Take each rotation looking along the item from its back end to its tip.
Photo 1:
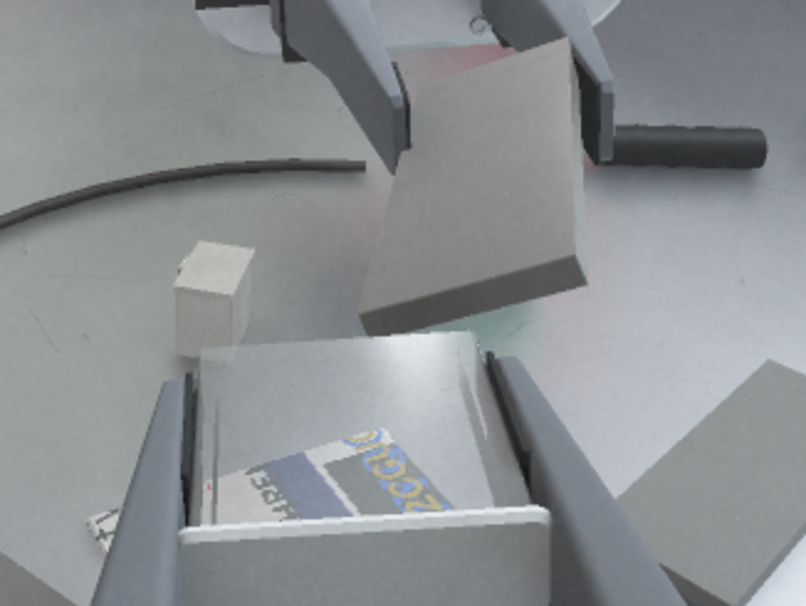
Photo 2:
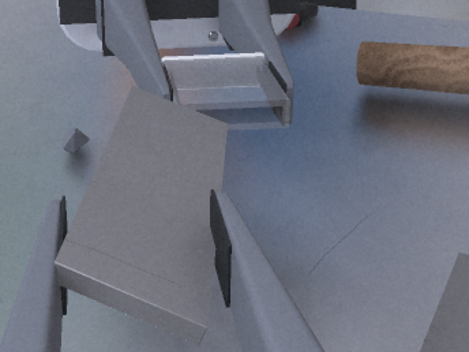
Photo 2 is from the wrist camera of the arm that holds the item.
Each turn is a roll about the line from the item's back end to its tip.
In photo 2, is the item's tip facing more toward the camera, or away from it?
Away

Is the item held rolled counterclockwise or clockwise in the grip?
Clockwise

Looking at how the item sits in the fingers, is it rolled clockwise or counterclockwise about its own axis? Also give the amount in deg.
Clockwise, 20.7°
